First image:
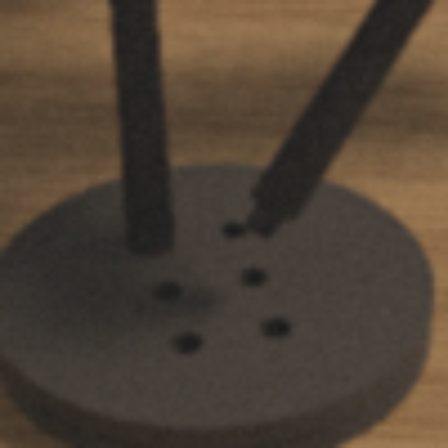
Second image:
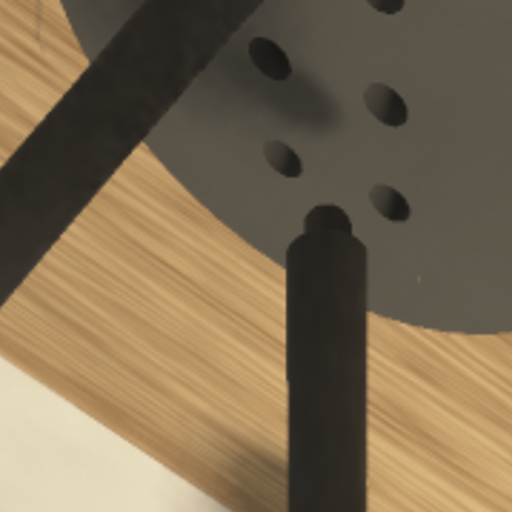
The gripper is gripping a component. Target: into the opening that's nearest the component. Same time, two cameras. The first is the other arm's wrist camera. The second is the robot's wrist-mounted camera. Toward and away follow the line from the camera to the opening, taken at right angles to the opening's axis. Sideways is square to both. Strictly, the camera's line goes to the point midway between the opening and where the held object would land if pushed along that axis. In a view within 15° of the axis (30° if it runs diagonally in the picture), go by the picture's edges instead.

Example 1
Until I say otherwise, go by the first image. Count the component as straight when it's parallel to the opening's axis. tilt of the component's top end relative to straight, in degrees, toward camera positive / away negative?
-6°
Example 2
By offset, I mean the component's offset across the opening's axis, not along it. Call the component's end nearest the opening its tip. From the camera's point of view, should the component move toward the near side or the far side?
Toward the far side.
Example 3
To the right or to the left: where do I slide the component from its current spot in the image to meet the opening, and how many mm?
To the left, 1 mm
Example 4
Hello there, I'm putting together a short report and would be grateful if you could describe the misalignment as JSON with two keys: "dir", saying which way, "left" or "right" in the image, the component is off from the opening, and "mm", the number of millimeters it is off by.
{"dir": "right", "mm": 1}
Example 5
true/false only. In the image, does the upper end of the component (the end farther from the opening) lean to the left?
false
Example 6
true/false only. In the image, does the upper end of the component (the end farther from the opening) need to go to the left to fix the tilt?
true
